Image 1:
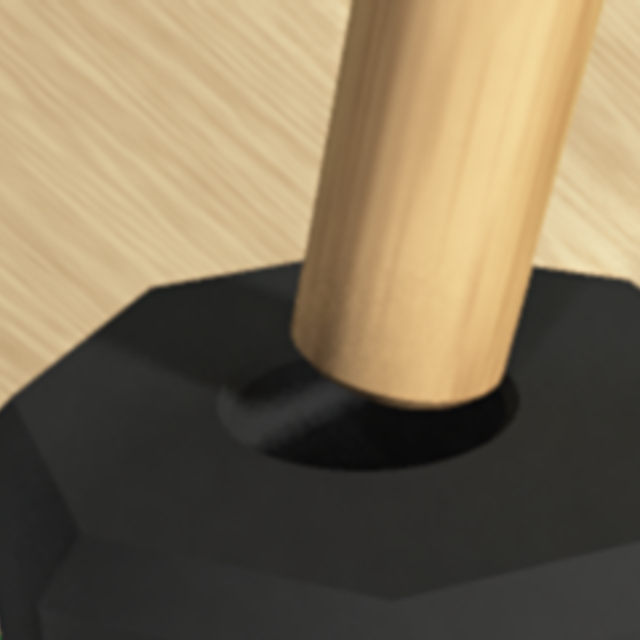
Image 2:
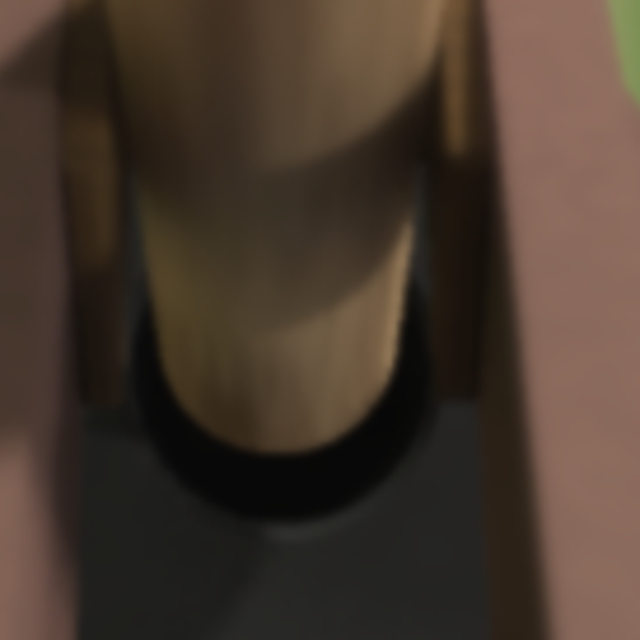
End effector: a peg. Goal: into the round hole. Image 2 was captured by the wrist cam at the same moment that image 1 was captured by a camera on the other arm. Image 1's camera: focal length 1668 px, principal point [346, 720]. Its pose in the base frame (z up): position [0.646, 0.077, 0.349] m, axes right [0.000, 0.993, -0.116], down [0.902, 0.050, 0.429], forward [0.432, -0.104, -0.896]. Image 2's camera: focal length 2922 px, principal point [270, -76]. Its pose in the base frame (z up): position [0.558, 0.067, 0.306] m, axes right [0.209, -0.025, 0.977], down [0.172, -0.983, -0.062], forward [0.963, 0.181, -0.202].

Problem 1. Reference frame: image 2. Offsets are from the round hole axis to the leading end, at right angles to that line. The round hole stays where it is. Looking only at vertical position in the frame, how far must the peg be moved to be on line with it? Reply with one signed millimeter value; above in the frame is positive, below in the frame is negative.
-1.1 mm
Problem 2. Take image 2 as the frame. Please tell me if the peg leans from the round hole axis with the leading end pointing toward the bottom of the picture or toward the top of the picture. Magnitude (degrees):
12° down
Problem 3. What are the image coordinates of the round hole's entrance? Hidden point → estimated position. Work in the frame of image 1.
[368, 397]
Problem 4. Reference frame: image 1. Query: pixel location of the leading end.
[394, 361]
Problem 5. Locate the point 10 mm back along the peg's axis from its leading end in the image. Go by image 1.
[451, 109]
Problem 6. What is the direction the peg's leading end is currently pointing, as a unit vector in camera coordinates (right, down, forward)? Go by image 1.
[-0.19, 0.76, 0.62]
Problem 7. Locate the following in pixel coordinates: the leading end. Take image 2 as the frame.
[277, 340]
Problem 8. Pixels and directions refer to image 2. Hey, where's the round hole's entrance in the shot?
[278, 371]
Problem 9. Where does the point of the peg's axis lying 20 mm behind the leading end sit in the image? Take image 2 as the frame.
[276, 166]
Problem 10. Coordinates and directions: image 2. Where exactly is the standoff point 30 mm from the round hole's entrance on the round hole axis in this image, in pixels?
[277, 334]
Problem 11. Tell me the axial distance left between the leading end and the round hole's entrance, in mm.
1.6
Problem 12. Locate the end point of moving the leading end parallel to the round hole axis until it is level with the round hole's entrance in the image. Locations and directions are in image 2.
[277, 342]
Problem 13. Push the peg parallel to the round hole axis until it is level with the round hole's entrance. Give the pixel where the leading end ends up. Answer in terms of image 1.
[394, 398]
